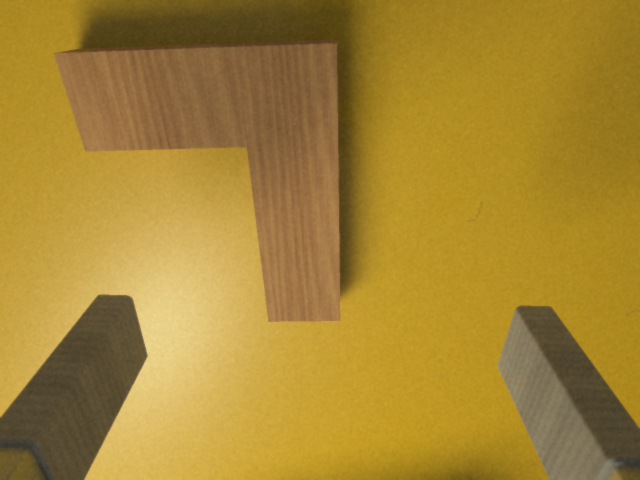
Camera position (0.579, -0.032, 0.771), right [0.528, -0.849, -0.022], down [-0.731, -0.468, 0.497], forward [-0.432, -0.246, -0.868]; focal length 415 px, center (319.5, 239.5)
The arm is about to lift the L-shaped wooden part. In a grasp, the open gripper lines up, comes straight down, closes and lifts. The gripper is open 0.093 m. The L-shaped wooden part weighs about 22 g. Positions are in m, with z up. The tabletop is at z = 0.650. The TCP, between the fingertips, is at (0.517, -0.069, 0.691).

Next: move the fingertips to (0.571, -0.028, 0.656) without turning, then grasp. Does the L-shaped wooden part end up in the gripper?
No

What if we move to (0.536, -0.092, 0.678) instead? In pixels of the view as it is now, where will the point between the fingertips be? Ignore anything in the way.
(430, 289)

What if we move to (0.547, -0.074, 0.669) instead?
(395, 213)
